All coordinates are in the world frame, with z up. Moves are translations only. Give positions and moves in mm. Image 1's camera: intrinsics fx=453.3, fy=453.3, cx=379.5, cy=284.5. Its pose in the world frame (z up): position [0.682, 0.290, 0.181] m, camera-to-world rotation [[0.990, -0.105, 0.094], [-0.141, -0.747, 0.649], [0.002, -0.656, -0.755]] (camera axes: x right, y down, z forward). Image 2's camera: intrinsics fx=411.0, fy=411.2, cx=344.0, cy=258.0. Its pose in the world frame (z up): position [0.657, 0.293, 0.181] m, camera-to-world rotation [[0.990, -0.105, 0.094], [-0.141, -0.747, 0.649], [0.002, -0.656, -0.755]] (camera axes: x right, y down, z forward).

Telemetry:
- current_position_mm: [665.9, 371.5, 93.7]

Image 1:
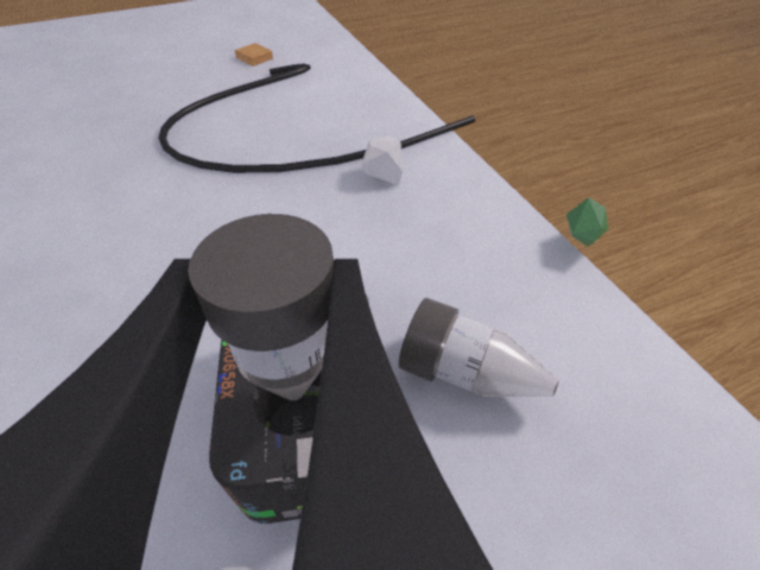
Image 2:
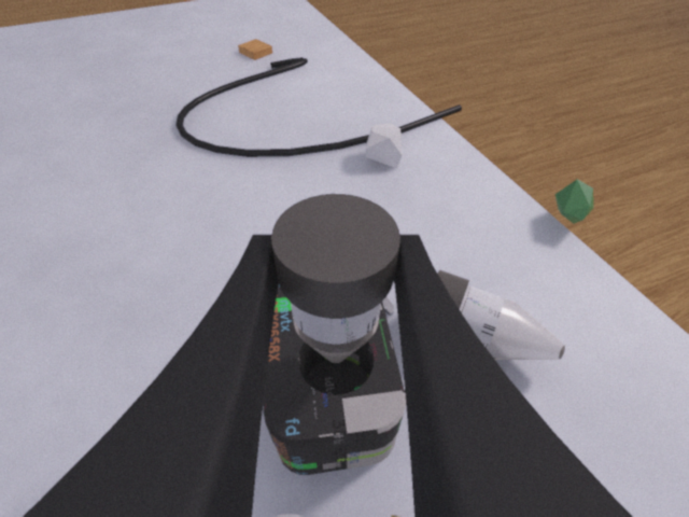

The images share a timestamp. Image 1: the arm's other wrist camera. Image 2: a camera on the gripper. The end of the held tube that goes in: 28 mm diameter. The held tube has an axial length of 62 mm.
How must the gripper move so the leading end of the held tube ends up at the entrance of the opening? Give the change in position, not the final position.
[0.0, 0.1, -3.0]
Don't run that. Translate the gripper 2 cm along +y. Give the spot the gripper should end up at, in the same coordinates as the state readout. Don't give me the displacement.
[665.9, 391.5, 93.7]
